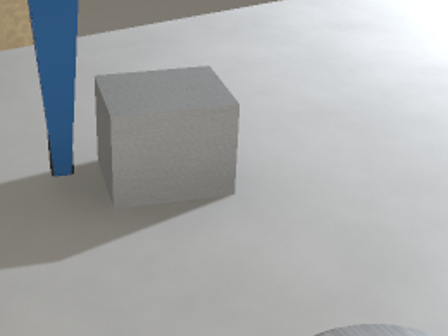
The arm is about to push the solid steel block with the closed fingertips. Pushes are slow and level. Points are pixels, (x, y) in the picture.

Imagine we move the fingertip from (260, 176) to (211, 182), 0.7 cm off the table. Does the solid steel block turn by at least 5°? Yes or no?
Yes

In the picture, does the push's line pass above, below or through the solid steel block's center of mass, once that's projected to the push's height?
Below it

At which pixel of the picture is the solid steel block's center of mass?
(163, 134)

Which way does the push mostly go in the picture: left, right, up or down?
left
